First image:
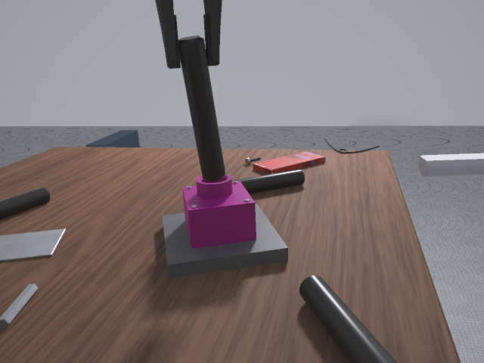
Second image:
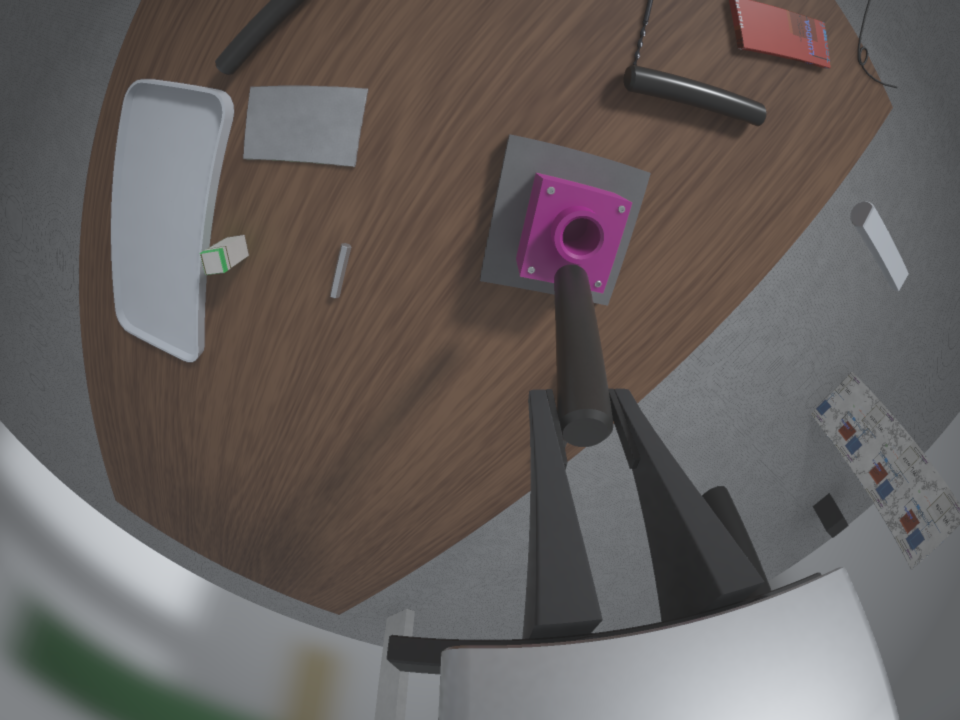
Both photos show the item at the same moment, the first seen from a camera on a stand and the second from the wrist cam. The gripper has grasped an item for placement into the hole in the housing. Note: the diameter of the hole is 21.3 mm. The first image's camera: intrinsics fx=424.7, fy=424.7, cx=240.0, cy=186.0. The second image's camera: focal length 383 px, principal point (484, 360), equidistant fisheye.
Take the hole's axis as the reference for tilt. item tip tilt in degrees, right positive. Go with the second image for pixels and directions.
7.6
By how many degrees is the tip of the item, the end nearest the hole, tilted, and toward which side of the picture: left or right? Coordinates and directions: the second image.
7.6° to the right
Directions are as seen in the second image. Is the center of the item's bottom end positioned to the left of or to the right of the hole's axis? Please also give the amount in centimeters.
left, 0.6 cm
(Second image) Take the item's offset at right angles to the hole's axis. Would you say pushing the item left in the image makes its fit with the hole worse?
Yes
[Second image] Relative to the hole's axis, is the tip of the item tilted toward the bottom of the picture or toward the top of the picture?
up
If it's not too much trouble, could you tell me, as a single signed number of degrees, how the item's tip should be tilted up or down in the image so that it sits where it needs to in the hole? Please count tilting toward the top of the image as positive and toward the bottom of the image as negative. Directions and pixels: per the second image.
-5.9°
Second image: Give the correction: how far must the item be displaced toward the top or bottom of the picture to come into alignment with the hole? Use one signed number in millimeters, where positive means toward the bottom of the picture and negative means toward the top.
-21 mm
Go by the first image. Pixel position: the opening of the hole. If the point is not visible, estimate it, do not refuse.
(213, 178)
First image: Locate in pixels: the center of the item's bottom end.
(214, 176)
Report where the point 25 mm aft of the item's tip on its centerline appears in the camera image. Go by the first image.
(209, 147)
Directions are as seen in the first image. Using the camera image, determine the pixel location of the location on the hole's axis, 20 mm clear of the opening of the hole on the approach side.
(212, 155)
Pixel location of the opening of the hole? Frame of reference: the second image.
(582, 237)
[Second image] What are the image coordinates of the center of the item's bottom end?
(570, 278)
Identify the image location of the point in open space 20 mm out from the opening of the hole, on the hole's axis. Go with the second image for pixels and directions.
(591, 248)
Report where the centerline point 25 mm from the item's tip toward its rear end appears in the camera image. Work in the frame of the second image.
(573, 302)
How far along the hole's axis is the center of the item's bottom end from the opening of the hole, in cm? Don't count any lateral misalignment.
0.8 cm
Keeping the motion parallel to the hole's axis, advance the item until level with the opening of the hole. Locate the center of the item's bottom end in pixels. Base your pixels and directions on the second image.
(568, 272)
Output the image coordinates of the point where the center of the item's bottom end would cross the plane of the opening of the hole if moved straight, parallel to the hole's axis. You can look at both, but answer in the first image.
(215, 186)
